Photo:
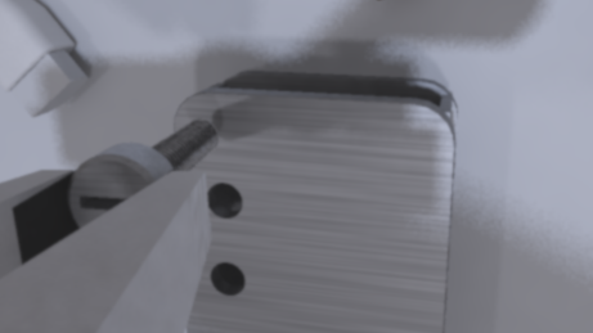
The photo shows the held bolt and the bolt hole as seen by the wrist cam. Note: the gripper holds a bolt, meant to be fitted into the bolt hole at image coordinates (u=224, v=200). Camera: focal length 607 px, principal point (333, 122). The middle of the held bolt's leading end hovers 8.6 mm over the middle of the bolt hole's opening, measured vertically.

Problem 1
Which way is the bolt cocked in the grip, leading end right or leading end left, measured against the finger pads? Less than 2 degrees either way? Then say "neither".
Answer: neither

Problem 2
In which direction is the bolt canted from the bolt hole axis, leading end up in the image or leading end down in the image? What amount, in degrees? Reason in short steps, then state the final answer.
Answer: Leading end at (201, 136)
50 mm back along its center line: (117, 200)
If it were straight, that would be at (93, 206)
The difference has a component of 7.5 px up in the image
At about 4.9 px/mm, that's 7.5 / 4.9 = 1.5 mm
Its rear end leans asin(1.5 / 50) = 2° that way, so its leading end points down in the image
Answer: 2 degrees down

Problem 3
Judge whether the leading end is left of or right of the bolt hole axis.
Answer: Left

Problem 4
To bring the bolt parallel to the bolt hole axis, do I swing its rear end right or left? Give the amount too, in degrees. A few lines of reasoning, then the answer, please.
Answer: Leading end at (201, 136)
50 mm back along its center line: (117, 200)
If it were straight, that would be at (93, 206)
The difference has a component of 23.7 px right
At about 4.72 px/mm, that's 23.7 / 4.72 = 5.0 mm
Its rear end leans asin(5.0 / 50) = 6° that way, so its leading end points left
Answer: 6 degrees left

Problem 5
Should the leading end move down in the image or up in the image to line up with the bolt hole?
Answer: Down
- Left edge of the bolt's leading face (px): (184, 135)
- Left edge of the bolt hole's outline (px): (206, 199)
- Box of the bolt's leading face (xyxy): [184, 119, 219, 153]
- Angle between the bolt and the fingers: 2 degrees
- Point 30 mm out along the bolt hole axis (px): (177, 246)
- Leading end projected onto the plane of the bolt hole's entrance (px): (214, 127)
